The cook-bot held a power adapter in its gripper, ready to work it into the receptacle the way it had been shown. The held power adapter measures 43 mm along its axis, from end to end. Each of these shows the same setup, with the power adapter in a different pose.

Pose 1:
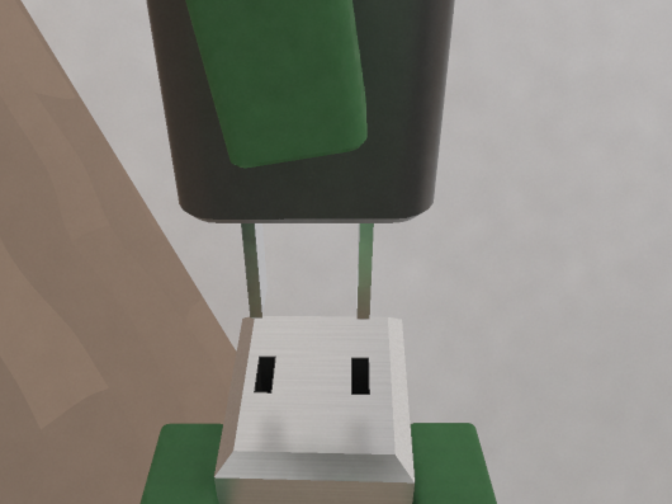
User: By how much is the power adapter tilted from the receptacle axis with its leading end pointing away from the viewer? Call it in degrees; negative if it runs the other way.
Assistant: 0

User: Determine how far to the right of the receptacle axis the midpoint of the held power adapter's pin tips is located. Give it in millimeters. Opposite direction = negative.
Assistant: 0
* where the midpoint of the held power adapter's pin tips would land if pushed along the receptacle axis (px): [312, 374]

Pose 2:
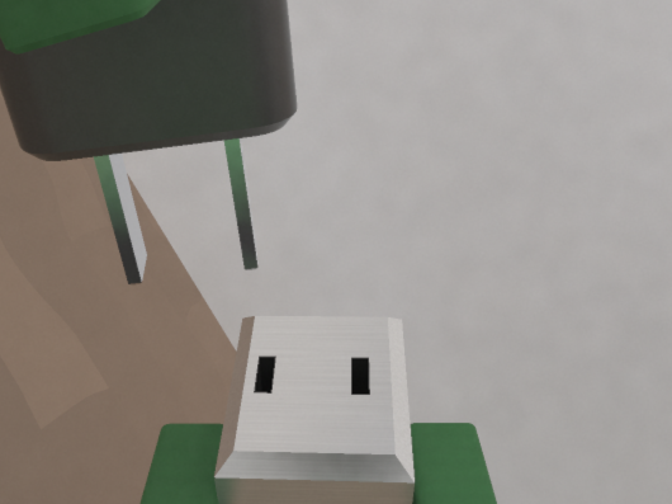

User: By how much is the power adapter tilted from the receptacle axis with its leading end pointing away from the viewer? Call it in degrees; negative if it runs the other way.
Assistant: -6

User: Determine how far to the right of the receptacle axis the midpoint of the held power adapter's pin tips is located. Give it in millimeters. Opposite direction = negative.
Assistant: -13
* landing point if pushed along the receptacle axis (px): [214, 392]

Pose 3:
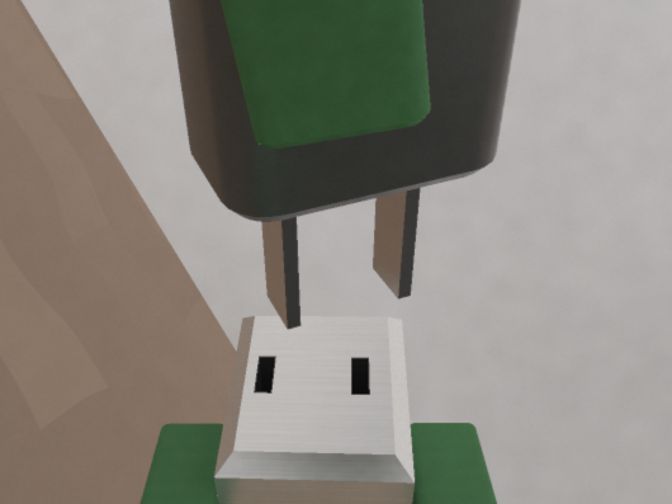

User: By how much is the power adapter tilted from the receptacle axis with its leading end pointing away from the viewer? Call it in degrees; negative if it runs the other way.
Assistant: 0

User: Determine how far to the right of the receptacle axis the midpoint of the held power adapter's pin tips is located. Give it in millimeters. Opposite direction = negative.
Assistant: 3
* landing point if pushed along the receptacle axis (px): [337, 413]

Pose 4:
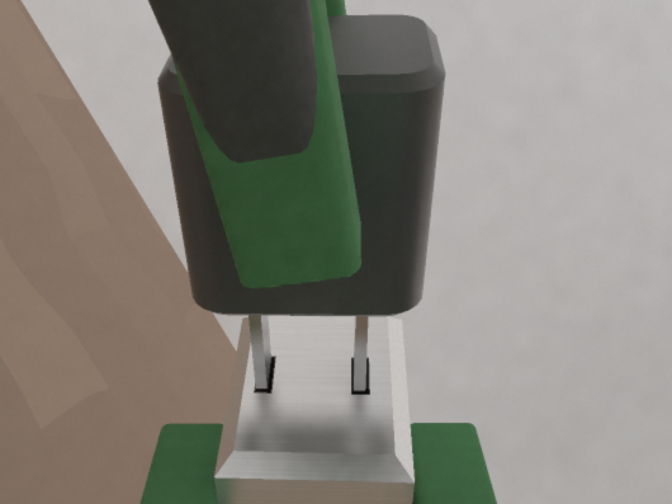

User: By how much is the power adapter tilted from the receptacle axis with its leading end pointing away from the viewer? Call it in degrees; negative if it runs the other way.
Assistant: 0

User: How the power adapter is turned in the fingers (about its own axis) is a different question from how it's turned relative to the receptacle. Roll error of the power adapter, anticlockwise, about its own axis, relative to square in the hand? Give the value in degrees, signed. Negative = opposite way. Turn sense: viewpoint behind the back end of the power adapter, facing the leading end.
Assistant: 0

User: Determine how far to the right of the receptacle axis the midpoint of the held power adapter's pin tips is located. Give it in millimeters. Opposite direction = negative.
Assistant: 0
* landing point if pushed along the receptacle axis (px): [311, 375]

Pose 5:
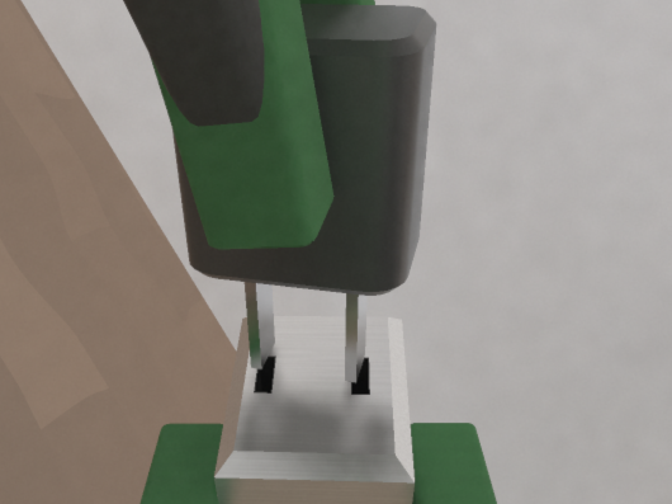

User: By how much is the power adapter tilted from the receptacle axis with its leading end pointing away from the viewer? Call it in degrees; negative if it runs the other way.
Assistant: -6

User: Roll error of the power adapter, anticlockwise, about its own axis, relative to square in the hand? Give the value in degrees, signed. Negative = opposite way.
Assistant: 0

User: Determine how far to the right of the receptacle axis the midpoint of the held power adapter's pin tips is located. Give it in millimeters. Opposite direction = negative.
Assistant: 0
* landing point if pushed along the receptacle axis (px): [308, 366]

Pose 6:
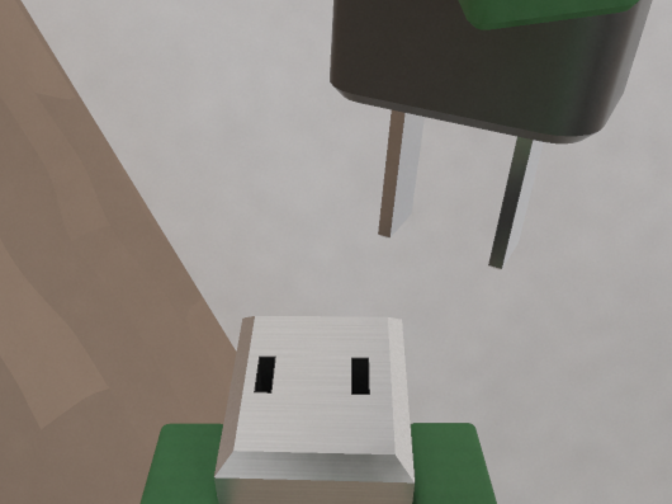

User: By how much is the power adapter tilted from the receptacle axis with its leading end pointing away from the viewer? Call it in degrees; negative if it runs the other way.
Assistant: -3

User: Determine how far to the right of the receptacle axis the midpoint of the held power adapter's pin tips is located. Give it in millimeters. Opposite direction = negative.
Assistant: 15
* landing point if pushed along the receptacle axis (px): [430, 377]

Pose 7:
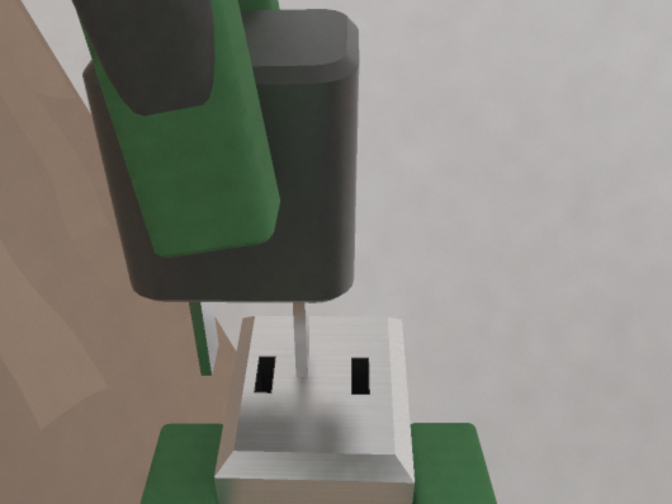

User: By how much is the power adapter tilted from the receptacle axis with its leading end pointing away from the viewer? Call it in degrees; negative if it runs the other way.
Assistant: 0

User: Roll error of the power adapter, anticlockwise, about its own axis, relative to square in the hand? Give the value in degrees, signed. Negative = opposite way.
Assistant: 0

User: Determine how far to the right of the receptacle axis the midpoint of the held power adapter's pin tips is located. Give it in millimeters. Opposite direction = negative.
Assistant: -7
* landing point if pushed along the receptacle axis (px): [256, 363]
